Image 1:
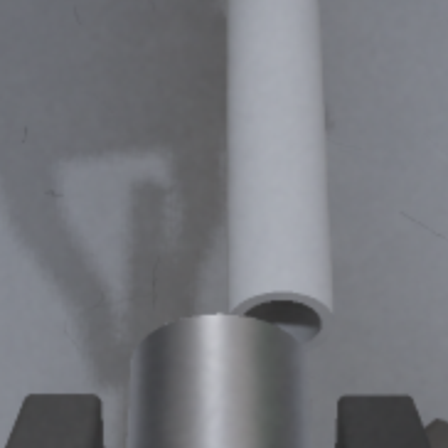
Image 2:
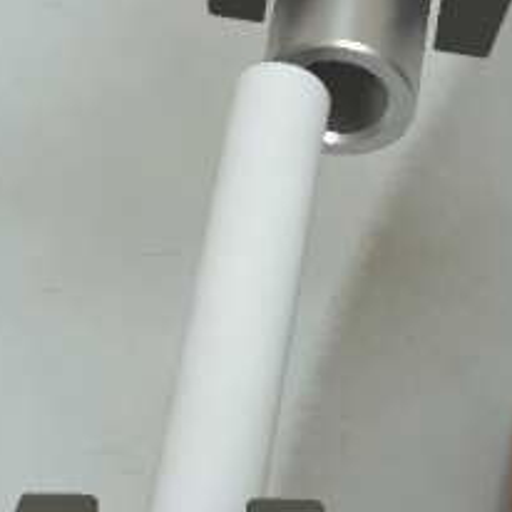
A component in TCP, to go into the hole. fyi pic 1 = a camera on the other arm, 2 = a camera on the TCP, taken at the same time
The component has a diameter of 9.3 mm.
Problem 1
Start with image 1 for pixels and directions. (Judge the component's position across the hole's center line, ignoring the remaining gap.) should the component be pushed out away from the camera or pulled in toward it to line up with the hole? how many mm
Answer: pushed out away from the camera, 2 mm

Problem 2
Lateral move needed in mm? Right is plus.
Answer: -5 mm
